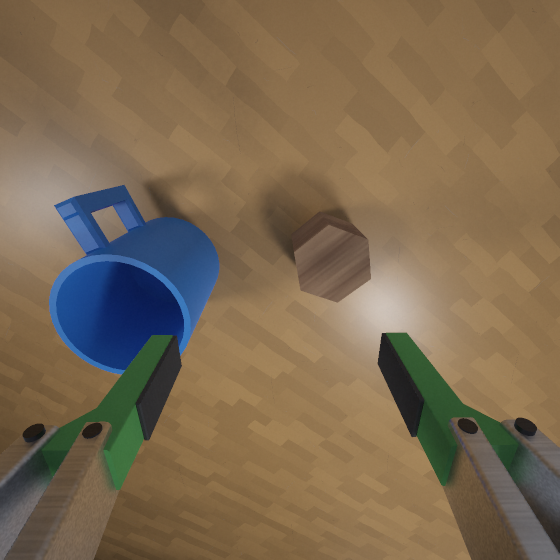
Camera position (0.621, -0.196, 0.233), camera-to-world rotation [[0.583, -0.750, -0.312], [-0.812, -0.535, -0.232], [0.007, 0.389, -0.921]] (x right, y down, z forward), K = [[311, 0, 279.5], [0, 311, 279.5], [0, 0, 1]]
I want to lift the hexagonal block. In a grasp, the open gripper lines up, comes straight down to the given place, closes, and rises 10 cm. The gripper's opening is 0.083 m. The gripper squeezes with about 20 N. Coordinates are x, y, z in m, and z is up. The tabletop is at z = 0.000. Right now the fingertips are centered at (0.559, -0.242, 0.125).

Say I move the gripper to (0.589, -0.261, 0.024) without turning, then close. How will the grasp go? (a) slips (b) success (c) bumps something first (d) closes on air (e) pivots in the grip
b

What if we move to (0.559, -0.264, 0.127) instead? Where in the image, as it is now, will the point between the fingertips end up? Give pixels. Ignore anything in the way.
(321, 376)

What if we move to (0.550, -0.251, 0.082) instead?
(284, 322)

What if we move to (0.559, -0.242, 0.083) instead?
(279, 303)

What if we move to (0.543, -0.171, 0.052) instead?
(167, 237)

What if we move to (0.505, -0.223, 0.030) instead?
(216, 309)

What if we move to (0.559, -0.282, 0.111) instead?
(345, 371)

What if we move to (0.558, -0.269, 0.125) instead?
(330, 380)

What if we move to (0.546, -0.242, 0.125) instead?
(261, 370)
